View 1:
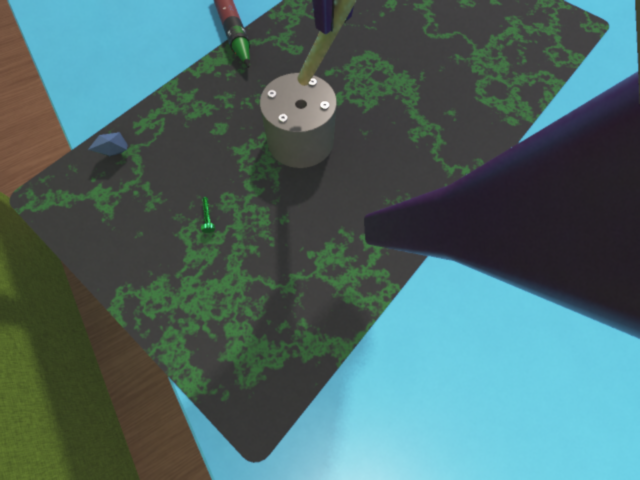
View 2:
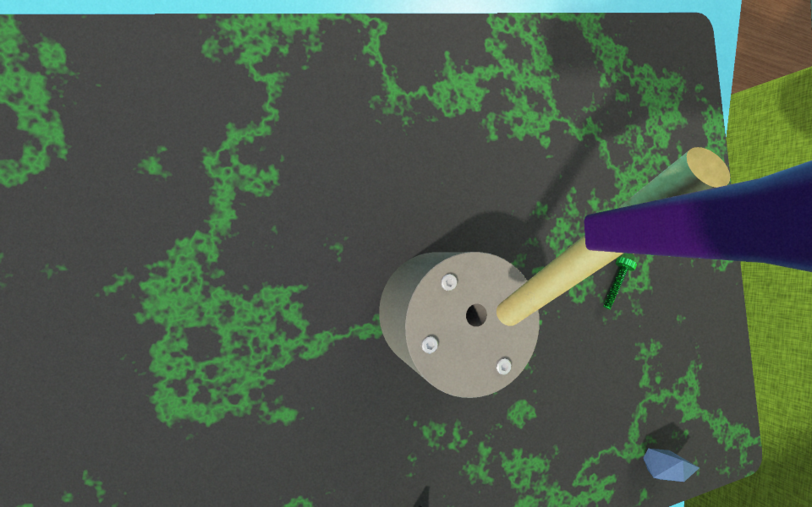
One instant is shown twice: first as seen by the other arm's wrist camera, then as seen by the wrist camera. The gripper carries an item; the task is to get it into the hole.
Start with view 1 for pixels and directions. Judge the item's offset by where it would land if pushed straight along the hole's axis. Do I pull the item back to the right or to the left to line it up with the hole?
left
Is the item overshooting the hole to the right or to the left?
right
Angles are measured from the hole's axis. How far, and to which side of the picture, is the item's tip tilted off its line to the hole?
16° to the left
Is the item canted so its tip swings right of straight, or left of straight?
Left
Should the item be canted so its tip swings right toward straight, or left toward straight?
Right
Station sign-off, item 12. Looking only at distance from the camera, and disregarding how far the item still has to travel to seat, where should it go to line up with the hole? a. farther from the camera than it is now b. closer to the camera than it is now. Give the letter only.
a
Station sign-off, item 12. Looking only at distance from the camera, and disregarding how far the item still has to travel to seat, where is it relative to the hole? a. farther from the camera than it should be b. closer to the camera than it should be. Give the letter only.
b
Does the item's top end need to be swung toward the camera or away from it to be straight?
The top end needs to be swung away from the camera.
